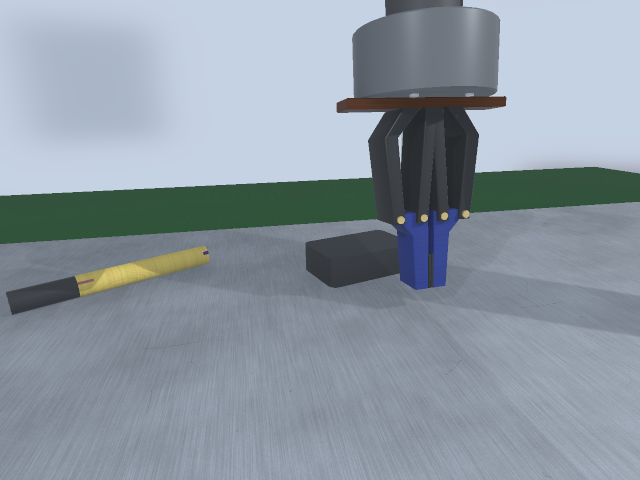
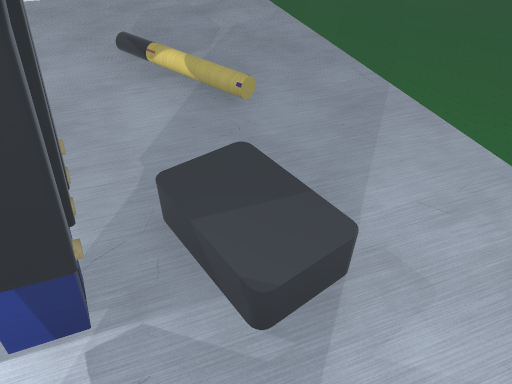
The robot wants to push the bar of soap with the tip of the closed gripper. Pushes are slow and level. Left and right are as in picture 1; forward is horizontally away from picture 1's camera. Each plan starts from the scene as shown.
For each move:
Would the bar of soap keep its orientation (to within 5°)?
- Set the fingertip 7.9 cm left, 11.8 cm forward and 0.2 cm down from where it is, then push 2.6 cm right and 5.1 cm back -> No
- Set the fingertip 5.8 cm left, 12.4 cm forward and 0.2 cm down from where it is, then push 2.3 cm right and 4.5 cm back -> No
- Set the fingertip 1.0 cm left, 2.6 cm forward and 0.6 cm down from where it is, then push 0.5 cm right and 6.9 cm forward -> No
